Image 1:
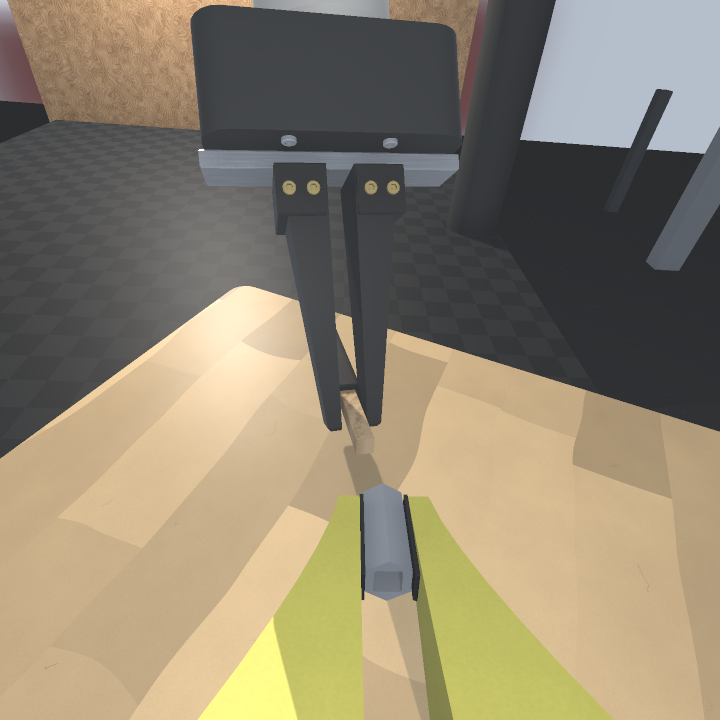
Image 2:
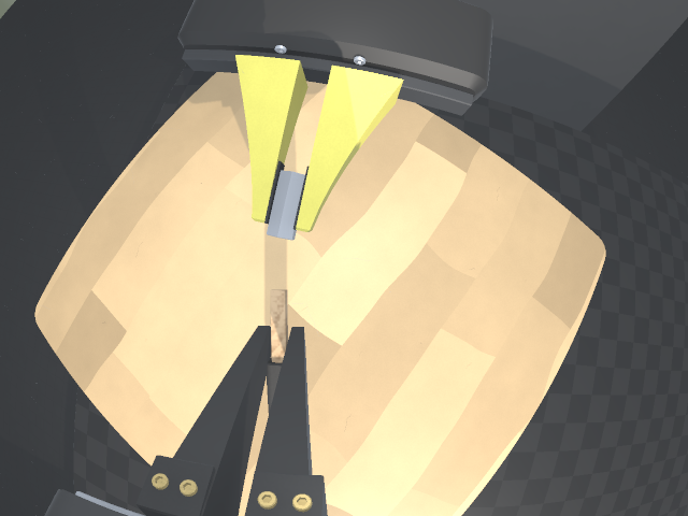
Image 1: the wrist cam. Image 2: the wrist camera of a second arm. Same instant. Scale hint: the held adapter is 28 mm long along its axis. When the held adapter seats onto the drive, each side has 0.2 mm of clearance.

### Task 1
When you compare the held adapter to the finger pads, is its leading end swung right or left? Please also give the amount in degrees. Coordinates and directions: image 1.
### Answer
0 degrees
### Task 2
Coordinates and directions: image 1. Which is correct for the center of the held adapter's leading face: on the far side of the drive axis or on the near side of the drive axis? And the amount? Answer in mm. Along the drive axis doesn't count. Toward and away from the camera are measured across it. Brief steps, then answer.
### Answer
Image 1: leading end at (381, 500), drive at (365, 446)
Image 2: leading end at (280, 237), drive at (278, 289)
Let g be the gap along the axis, d the offset away from image 1's camera, and s the offset to the right in image 1
s ≈ -0.8 mm
In image 1 it looks 16.1 mm out along the axis: 0.68 g + 0.74 d = 16.1
In image 2 it looks 22.2 mm out along the axis: 1.0 g + 0.06 d - 0.01 s = 22.2
Solving: g = 22.1 mm, d = 1.4 mm
Answer: far side, 1.4 mm
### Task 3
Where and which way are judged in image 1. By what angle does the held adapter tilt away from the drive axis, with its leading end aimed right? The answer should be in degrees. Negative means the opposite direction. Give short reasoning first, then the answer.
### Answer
Leading end at (381, 500)
20 mm back along its center line: (386, 555)
If it were straight, that would be at (402, 559)
The difference has a component of 14.1 px left
At about 3.96 px/mm, that's 14.1 / 3.96 = 3.6 mm
Its back end leans asin(3.6 / 20) = 10° that way, so its leading end points right
Answer: +10
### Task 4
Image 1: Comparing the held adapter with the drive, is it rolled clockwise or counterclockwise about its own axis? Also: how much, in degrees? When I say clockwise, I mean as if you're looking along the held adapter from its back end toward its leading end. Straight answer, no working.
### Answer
clockwise, 1 degree
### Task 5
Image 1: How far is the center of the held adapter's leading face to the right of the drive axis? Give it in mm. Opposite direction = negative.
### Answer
-0.8
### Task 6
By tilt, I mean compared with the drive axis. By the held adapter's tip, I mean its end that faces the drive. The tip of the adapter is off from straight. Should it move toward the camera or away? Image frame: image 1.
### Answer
toward
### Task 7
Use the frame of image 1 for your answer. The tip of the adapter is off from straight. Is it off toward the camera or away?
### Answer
away
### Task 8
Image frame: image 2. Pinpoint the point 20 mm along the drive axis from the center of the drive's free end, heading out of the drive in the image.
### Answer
(279, 242)
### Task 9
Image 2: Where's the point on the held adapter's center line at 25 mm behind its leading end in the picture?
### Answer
(293, 180)
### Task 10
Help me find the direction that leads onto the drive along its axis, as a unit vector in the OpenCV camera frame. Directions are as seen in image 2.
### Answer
[0.00, 1.00, -0.03]
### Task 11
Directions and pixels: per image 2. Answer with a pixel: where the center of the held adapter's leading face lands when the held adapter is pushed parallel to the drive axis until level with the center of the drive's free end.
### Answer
(280, 289)
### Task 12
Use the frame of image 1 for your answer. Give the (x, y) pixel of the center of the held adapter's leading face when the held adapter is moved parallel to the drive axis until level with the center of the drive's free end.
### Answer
(364, 450)
